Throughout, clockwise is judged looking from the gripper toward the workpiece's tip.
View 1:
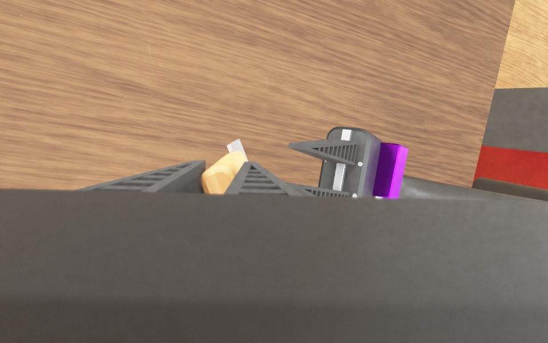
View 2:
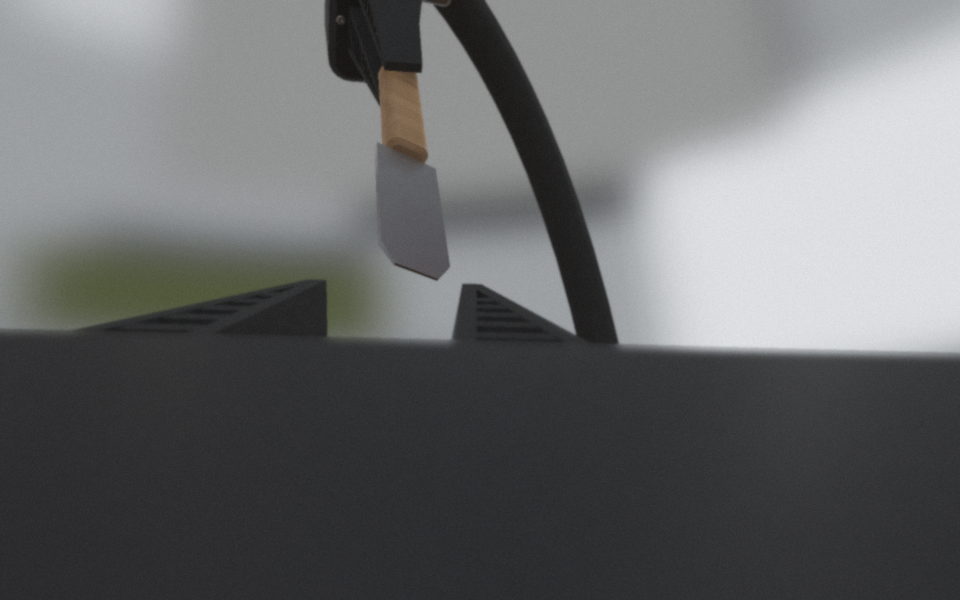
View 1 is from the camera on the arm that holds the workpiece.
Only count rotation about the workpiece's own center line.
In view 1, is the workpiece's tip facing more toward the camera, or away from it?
Away

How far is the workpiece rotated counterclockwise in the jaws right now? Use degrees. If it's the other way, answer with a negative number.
22

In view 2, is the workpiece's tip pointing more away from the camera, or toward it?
Toward
